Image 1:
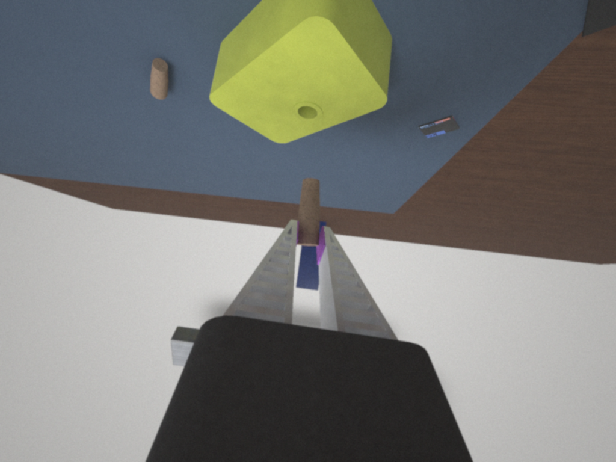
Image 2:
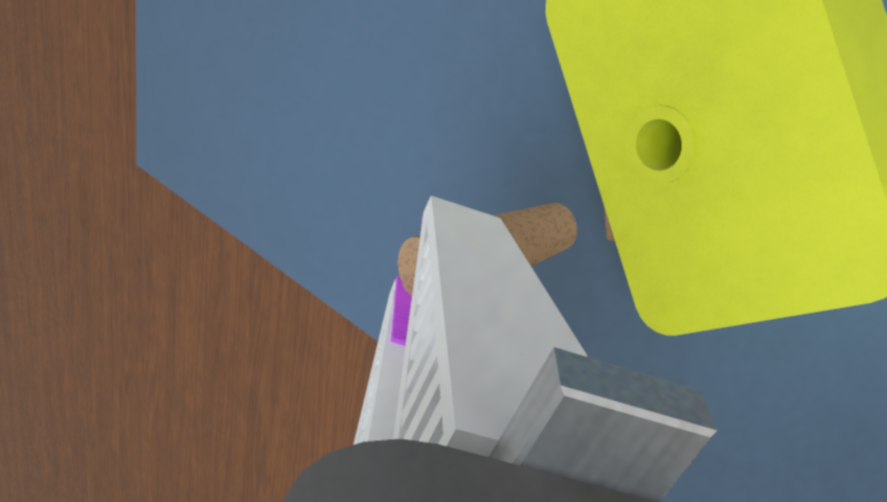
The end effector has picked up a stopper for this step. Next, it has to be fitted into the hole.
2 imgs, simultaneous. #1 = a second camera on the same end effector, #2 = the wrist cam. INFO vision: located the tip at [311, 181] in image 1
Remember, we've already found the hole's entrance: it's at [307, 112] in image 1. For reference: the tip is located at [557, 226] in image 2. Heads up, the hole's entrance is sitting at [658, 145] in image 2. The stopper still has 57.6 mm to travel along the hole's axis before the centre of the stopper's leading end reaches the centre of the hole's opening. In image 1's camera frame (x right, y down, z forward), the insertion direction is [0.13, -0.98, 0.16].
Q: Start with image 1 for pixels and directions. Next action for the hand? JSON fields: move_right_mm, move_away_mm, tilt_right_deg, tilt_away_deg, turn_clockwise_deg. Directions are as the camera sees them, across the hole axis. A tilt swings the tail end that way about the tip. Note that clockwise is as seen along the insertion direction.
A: {"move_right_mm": -9.2, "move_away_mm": 12.0, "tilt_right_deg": -4, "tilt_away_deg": -1, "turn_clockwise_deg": 0}
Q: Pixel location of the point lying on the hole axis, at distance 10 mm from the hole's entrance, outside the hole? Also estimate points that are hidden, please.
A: [305, 124]
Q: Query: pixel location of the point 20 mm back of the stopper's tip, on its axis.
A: [309, 210]
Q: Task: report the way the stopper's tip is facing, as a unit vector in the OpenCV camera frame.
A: [0.06, -0.99, 0.14]
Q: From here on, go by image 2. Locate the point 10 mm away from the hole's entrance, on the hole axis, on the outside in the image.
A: [639, 148]
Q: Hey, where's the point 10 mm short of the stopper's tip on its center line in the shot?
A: [529, 235]
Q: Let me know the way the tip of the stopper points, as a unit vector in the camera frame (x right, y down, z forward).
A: [0.73, -0.24, 0.64]
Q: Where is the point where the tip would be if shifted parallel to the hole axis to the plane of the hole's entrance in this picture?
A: [679, 192]
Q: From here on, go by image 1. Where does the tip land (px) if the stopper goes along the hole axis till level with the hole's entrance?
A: [321, 104]
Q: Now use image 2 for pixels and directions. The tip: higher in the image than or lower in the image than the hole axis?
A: Lower
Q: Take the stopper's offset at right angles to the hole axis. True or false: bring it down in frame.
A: False
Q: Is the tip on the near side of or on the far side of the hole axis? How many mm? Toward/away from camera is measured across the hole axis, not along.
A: 3 mm to the near side
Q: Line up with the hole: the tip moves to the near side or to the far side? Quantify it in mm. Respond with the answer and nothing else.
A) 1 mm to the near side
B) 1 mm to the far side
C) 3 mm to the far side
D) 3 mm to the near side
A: C
